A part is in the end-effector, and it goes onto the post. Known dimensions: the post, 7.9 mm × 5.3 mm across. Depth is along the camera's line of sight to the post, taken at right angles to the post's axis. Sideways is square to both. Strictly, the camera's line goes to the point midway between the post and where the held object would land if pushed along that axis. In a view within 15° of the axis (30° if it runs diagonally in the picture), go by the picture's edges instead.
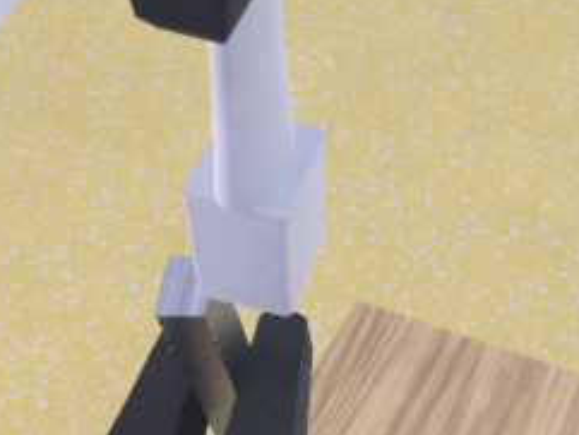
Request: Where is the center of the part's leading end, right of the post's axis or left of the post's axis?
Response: Right

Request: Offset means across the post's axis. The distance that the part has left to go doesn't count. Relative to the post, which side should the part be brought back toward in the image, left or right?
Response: Left

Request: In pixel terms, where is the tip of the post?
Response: [185, 285]

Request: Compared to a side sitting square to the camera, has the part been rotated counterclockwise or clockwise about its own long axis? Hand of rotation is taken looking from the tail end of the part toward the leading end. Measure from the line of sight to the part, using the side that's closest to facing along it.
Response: Clockwise

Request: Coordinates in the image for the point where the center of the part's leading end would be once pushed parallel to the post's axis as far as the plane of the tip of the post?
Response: [269, 281]

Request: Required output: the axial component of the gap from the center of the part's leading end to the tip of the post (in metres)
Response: 0.0029

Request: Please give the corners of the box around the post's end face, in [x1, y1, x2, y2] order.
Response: [153, 255, 217, 315]

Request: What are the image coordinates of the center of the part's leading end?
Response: [263, 263]

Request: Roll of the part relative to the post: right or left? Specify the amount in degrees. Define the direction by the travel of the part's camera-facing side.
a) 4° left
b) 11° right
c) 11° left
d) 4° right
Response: c

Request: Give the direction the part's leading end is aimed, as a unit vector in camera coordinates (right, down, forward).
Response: [-0.15, 0.57, 0.81]

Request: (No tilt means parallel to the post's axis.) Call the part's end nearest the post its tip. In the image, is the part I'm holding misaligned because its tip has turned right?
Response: No

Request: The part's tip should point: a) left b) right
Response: b
